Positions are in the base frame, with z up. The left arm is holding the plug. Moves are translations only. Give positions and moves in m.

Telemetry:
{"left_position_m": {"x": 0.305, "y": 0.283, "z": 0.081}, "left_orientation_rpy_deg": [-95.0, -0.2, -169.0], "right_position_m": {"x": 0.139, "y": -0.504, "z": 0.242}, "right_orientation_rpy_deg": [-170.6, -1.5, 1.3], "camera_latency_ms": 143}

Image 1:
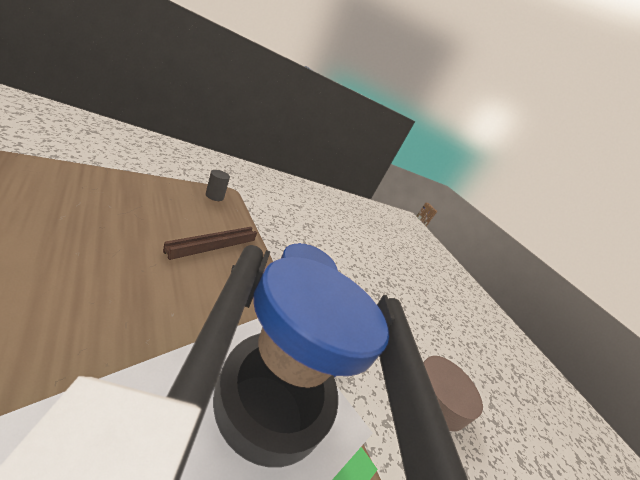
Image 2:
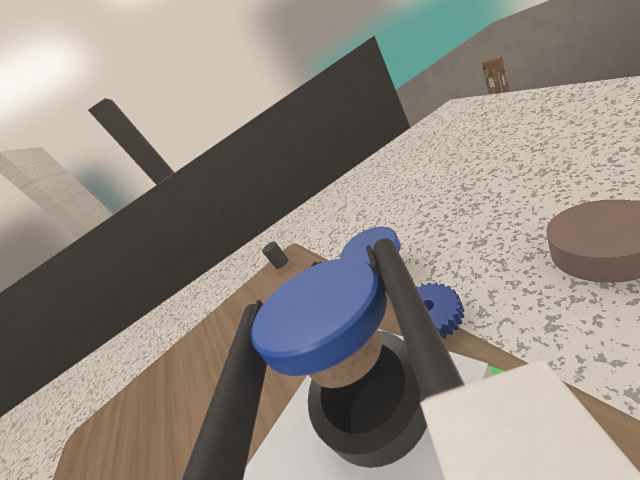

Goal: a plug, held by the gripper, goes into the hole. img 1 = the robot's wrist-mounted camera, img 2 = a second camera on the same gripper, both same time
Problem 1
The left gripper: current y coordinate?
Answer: 0.283 m
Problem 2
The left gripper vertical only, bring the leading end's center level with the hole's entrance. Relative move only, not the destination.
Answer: {"x": 0.000, "y": 0.000, "z": -0.011}
